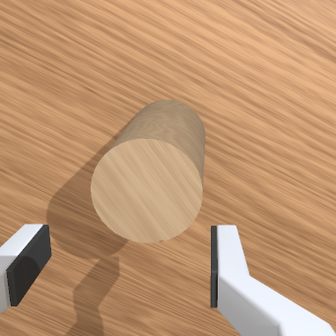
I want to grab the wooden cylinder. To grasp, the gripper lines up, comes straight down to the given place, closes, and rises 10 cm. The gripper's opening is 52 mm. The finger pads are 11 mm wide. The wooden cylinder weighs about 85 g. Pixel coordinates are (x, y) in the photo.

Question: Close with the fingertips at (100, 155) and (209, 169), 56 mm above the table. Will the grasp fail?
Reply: No
